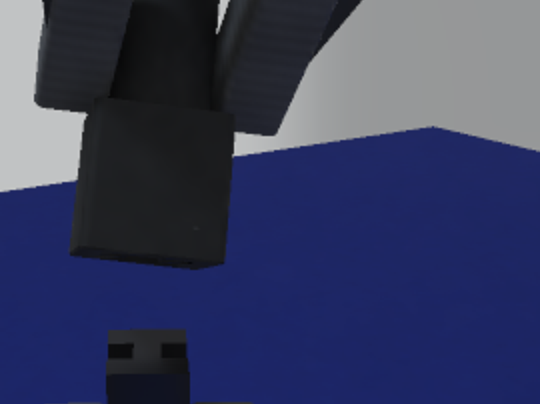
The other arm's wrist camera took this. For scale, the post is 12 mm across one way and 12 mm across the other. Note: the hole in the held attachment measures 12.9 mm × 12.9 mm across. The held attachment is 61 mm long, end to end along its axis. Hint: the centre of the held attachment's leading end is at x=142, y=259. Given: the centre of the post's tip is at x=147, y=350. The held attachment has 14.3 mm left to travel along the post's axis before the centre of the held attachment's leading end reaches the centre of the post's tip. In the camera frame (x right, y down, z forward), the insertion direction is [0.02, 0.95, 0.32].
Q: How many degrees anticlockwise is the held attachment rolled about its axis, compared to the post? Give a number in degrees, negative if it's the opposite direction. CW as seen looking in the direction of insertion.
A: 7
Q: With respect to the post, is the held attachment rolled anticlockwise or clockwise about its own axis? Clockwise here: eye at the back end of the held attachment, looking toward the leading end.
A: Anticlockwise
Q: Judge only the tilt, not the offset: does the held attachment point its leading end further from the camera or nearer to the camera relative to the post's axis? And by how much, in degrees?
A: 31° nearer
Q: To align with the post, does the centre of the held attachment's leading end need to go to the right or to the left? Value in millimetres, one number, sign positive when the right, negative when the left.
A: 0
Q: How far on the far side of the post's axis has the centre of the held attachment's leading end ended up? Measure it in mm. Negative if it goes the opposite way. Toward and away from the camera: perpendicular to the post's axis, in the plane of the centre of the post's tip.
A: 1
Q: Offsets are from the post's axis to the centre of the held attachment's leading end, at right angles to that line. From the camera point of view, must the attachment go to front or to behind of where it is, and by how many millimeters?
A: To front, 1 mm
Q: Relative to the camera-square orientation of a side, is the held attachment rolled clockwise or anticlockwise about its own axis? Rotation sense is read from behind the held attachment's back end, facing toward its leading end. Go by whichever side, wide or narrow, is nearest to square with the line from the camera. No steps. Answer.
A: Anticlockwise
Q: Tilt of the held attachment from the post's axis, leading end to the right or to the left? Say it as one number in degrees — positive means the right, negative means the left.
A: -7
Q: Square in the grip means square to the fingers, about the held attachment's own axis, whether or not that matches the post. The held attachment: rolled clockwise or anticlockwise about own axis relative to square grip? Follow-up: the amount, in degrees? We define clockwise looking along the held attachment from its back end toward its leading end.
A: 2° clockwise
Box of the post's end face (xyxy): [106, 328, 189, 374]
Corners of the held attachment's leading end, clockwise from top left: x=67, y=256, x=78, y=247, x=227, y=264, x=197, y=270
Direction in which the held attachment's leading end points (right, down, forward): [-0.10, 0.97, -0.22]
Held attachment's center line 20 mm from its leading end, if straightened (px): x=140, y=130
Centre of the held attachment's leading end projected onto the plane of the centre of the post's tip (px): x=144, y=345
